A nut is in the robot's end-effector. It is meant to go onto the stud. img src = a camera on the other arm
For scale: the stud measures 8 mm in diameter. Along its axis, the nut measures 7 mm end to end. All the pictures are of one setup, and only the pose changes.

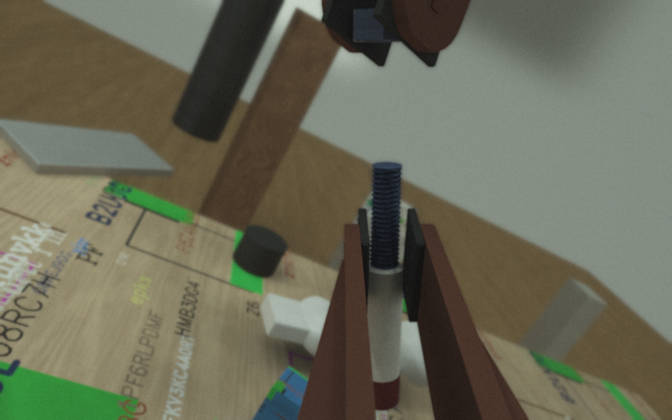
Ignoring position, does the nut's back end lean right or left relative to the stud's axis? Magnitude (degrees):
0°
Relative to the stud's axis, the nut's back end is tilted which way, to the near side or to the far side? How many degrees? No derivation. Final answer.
0°
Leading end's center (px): [380, 41]
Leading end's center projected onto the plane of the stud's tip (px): [377, 163]

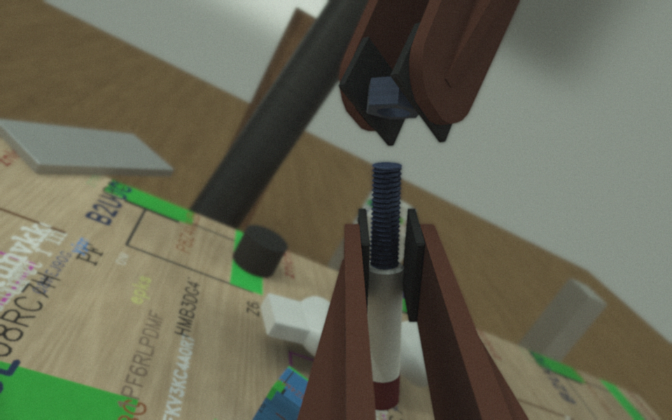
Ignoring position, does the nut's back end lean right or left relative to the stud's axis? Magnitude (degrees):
Right, 4°
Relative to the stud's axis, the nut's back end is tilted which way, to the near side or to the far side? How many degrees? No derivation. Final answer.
Far side, 20°
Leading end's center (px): [393, 112]
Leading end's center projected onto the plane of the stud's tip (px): [391, 165]

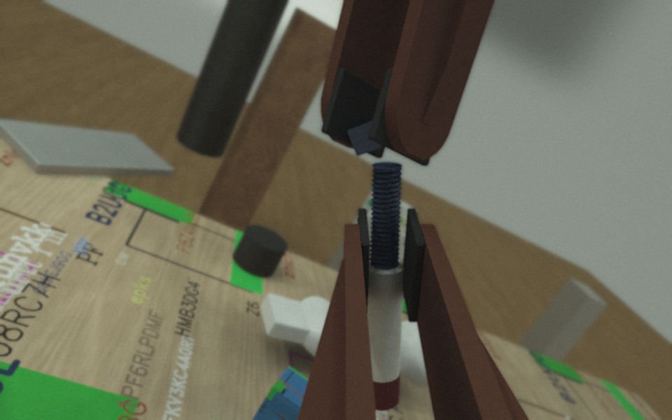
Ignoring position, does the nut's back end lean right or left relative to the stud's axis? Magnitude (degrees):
Left, 22°
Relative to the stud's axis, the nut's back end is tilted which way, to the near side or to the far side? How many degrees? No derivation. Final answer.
Far side, 6°
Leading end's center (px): [380, 146]
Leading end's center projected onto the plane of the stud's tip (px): [379, 164]

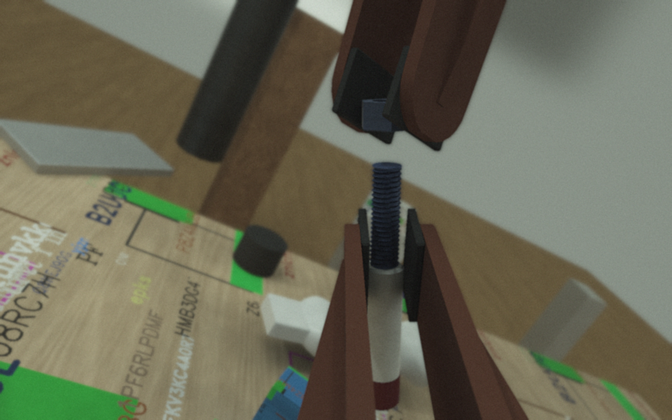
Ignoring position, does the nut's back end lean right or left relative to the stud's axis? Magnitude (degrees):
0°
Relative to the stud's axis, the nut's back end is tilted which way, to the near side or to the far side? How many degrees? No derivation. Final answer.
0°
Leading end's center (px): [388, 128]
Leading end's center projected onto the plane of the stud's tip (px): [387, 164]
